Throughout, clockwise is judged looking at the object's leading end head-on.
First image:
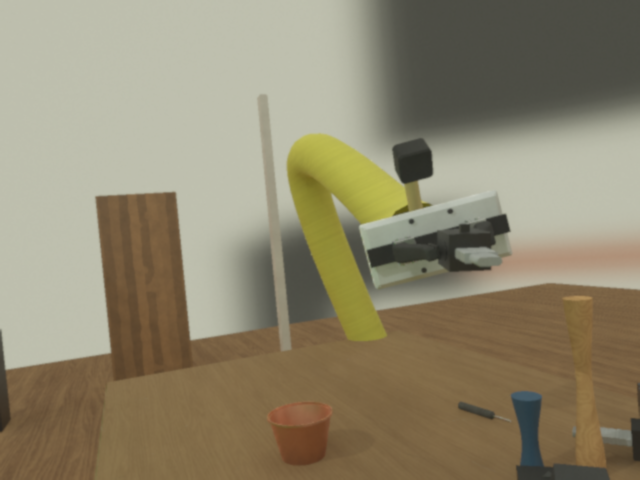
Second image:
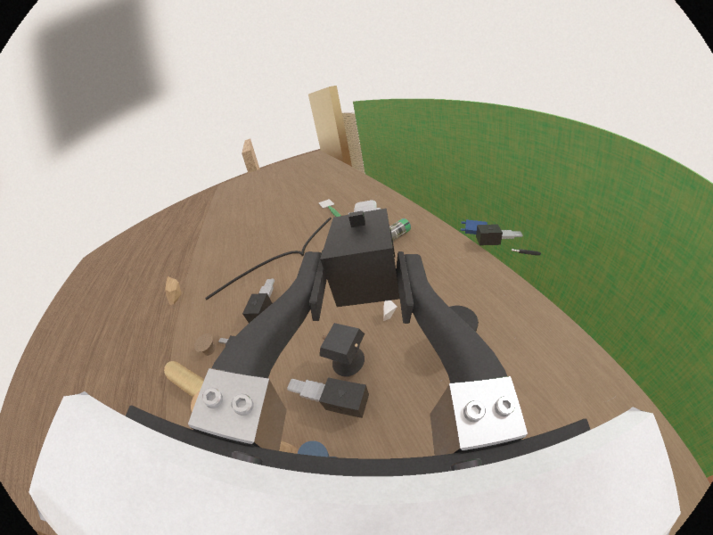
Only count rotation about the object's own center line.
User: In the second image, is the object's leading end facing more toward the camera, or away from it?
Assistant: Away

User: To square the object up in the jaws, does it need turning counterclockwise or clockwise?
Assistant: Counterclockwise
